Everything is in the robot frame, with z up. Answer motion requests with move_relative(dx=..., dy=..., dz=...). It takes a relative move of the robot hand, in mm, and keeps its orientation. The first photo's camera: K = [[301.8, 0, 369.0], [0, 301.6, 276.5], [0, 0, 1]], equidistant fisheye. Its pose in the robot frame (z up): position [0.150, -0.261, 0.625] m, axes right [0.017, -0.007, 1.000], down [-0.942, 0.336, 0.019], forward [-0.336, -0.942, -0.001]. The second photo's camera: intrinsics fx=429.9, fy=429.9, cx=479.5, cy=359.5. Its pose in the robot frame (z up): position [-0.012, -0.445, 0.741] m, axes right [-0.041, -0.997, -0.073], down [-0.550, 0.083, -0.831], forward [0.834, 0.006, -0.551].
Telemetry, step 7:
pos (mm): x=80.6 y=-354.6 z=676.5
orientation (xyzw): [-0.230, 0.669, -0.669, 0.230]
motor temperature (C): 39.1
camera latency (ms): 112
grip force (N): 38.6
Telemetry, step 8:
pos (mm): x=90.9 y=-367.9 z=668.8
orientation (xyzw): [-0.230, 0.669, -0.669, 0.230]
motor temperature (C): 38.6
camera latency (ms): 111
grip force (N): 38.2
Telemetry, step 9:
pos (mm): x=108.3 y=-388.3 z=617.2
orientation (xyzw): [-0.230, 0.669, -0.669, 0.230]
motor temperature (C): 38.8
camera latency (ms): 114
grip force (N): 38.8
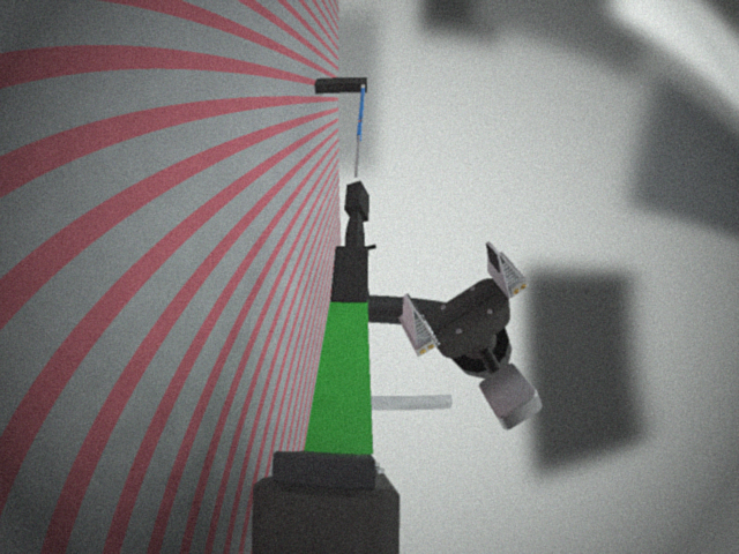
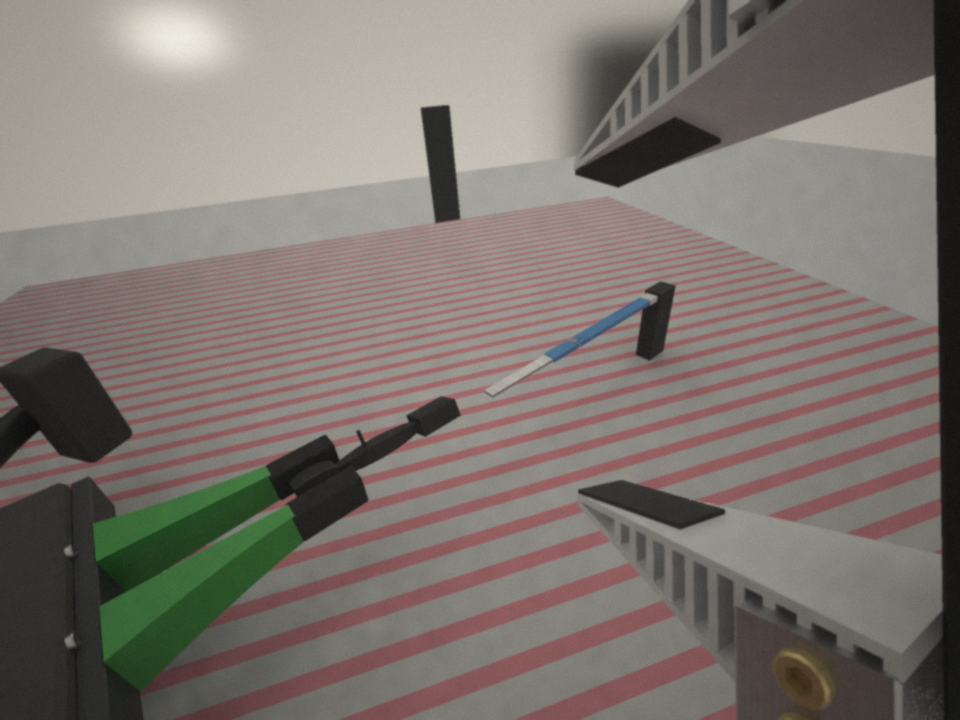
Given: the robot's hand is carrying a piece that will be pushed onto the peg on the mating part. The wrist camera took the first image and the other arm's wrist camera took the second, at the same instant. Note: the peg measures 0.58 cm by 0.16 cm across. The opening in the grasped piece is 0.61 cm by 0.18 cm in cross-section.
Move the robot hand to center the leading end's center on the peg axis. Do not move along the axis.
move_relative(dx=-2.9, dy=-2.3, dz=-2.3)

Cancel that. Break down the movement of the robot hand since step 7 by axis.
x=27.7 y=-33.7 z=-59.3
